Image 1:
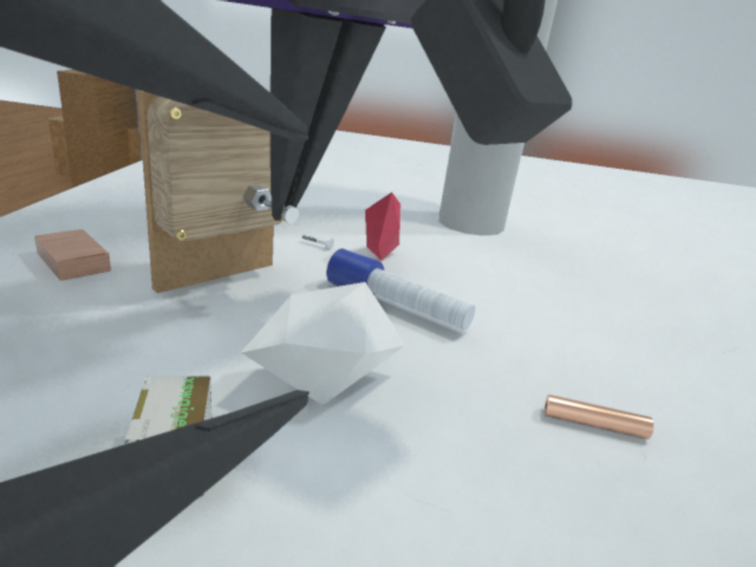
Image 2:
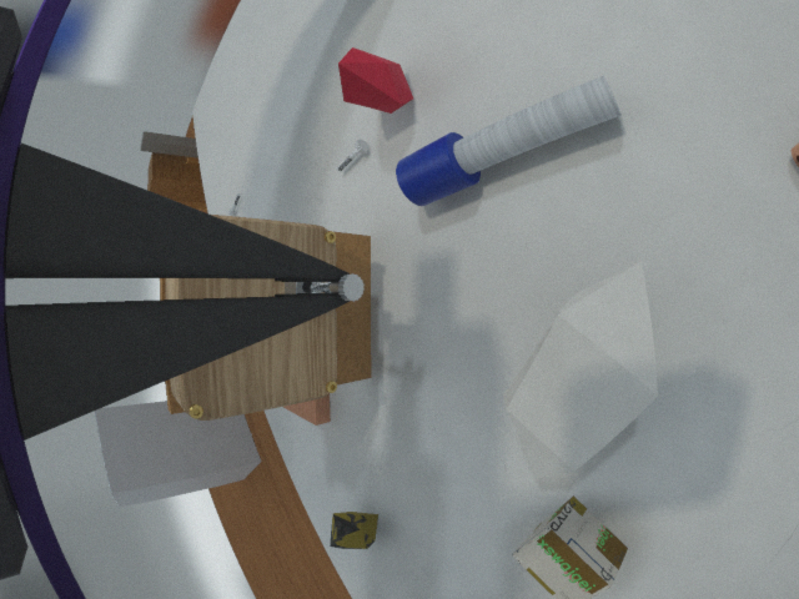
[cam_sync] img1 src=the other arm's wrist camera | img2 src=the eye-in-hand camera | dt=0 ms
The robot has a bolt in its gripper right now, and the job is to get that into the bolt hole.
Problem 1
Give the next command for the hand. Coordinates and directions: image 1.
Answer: It's lined up and straight, so push it straight in.
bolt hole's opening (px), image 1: (263, 200)
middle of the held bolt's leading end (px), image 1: (266, 202)
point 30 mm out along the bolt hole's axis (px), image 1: (293, 215)
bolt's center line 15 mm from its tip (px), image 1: (280, 209)
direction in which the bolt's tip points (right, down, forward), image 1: [-0.70, -0.38, 0.61]
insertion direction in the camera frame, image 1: [-0.70, -0.38, 0.61]
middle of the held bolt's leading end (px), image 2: (314, 287)
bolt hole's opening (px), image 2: (309, 287)
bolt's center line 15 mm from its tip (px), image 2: (335, 287)
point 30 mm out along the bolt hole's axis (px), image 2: (354, 287)
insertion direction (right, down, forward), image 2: [-0.72, -0.02, 0.70]
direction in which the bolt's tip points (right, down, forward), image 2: [-0.72, -0.03, 0.70]
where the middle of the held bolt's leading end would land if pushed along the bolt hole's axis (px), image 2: (310, 287)
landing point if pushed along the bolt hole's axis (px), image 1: (263, 200)
